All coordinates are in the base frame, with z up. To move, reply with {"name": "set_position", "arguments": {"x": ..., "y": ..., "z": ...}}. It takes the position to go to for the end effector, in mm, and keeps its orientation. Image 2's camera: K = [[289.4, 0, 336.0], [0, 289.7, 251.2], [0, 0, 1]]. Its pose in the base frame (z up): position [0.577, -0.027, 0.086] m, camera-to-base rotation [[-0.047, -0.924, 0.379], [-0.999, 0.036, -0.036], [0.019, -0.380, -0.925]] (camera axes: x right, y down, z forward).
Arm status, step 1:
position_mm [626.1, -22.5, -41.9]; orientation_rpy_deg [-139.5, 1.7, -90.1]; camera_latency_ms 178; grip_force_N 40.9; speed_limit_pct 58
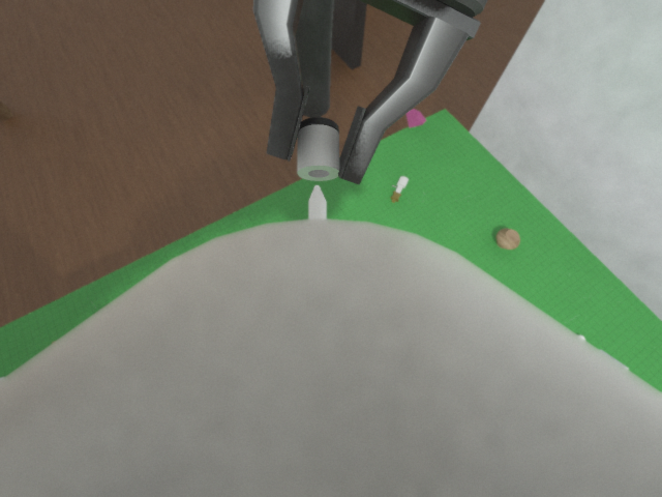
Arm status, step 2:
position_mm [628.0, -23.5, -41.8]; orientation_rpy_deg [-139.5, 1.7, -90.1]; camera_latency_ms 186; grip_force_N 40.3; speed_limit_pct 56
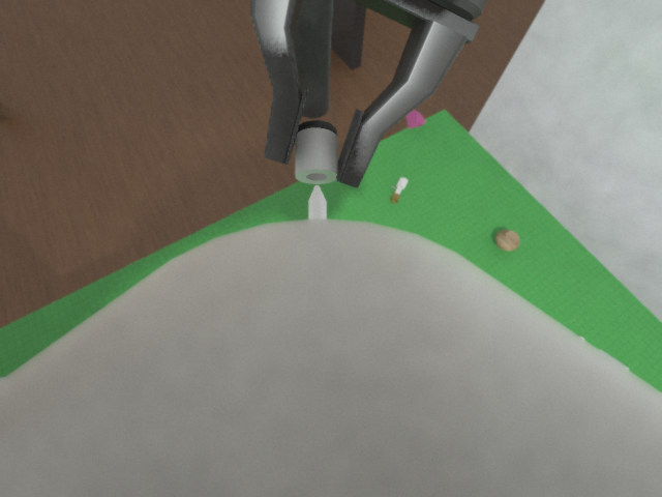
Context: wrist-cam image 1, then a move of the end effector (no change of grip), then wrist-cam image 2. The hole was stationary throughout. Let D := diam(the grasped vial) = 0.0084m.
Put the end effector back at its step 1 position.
{"name": "set_position", "arguments": {"x": 626.1, "y": -22.5, "z": -41.9}}
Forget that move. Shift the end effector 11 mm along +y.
{"name": "set_position", "arguments": {"x": 628.0, "y": -12.5, "z": -41.8}}
